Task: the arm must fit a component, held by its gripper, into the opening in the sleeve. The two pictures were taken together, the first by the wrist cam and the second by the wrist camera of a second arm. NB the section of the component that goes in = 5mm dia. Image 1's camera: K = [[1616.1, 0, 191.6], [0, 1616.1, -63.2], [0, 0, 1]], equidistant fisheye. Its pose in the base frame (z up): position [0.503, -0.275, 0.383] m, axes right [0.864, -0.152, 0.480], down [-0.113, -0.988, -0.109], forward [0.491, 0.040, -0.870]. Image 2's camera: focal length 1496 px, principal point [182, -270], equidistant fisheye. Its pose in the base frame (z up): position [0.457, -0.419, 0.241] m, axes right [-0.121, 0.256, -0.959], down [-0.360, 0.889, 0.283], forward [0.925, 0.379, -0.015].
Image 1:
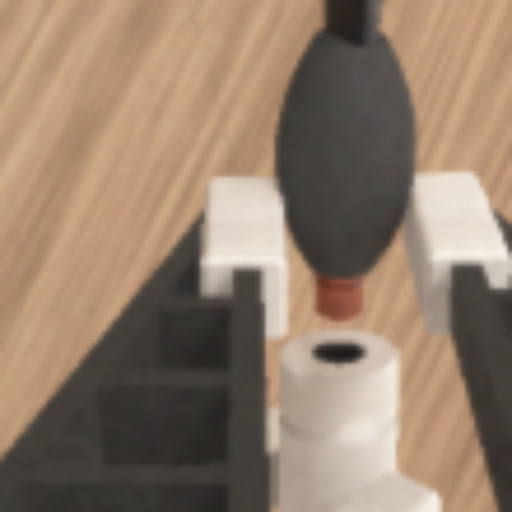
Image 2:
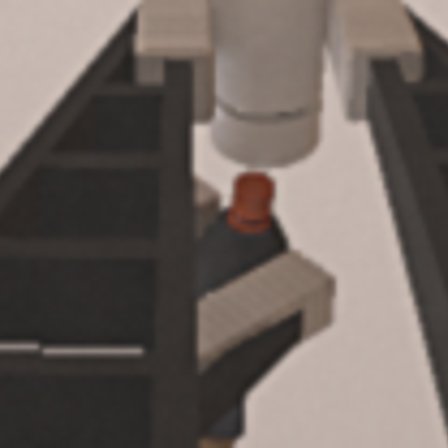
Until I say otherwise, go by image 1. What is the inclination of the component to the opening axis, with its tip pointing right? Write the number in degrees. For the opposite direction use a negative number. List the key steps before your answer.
Tip at [338, 309]
30 mm back along its center line: [350, 35]
If it were straight, that would be at [338, 25]
The difference has a component of 12.0 px right
At about 10.39 px/mm, that's 12.0 / 10.39 = 1.2 mm
Its tail end leans asin(1.2 / 30) = 2° that way, so its tip points left
=> -2
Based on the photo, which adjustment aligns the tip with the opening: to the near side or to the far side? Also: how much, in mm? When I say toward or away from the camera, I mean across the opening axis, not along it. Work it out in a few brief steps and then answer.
Image 1: tip at [338, 309], opening at [339, 352]
Image 2: tip at [255, 182], opening at [264, 137]
Let g be the gap along the axis, d the offset away from image 1's camera, and s the offset to the right in image 1
s ≈ -0.2 mm
In image 1 it looks 4.5 mm out along the axis: 0.9 g + 0.43 d = 4.5
In image 2 it looks 5.2 mm out along the axis: 0.8 g - 0.43 d - 0.41 s = 5.2
Solving: g = 5.7 mm, d = -1.4 mm
=> 1.4 mm to the far side
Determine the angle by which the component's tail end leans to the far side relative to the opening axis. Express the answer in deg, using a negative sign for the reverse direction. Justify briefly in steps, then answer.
If it were straight, the component would be seen about 66° from end-on
It's seen about 60° from end-on
Its tail end leans 66 - 60 = 6° to the near side, so its tip points to the far side
=> -6
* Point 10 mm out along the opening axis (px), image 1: [340, 264]
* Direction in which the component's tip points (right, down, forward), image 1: [-0.01, 0.96, 0.29]
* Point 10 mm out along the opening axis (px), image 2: [262, 205]
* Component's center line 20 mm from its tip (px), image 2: [234, 312]
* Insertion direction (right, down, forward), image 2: [0.00, -0.93, -0.36]
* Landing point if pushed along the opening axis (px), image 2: [256, 143]
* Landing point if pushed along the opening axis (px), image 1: [337, 358]
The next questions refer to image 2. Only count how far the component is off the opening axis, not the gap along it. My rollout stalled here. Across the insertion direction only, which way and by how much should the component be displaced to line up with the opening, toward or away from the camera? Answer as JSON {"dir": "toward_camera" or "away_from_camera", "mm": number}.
{"dir": "away_from_camera", "mm": 1.2}
